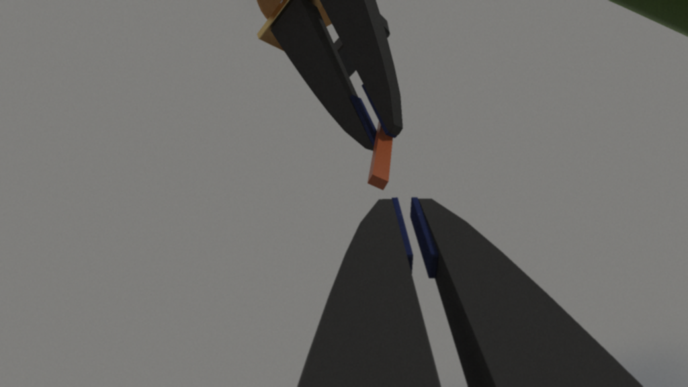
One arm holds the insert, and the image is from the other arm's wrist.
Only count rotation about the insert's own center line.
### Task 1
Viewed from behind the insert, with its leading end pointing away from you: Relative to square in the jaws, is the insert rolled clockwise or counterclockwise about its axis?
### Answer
Clockwise
